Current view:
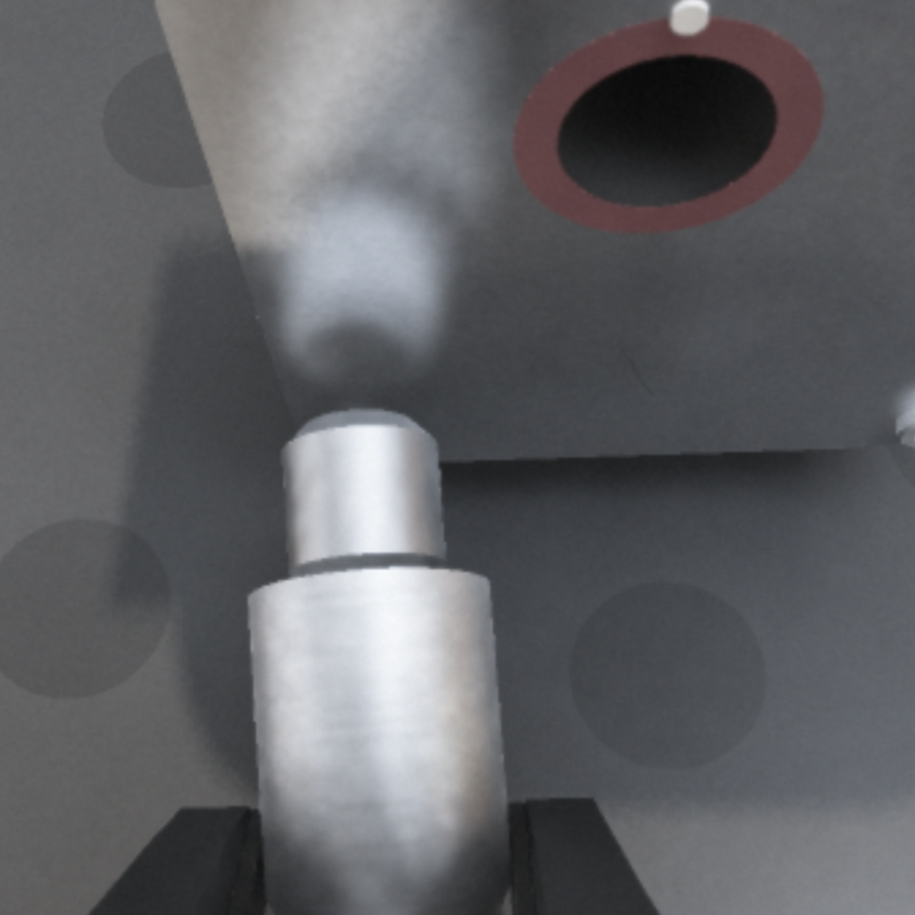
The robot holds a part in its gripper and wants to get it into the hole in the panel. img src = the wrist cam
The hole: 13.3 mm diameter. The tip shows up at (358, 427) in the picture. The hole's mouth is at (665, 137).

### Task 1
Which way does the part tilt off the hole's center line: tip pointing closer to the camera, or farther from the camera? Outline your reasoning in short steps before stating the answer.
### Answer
If it were straight, the part would be seen about 62° from end-on
It's seen about 73° from end-on
Its back end leans 73 - 62 = 11° farther from the camera, so its tip points closer to the camera
=> Closer
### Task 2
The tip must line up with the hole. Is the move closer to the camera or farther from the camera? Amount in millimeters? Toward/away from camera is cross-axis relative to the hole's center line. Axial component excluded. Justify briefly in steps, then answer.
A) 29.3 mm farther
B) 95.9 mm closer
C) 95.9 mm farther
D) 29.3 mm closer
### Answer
Tip at (358, 427), hole at (665, 137)
Gap along the axis ≈ 3.3 mm
Pushed straight in, it lands at (358, 391)
Its miss has a component of 235.1 px farther from the camera
Scale that way ≈ 8.03 px/mm
Offset = 235.1 / 8.03 = 29.3 mm
=> D
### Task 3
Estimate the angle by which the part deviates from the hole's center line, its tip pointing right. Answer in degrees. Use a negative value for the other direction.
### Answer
-3
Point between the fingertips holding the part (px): (390, 831)
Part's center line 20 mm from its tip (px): (374, 664)
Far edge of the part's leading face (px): (363, 442)
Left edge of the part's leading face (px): (304, 431)
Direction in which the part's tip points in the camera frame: [-0.08, -0.99, 0.10]
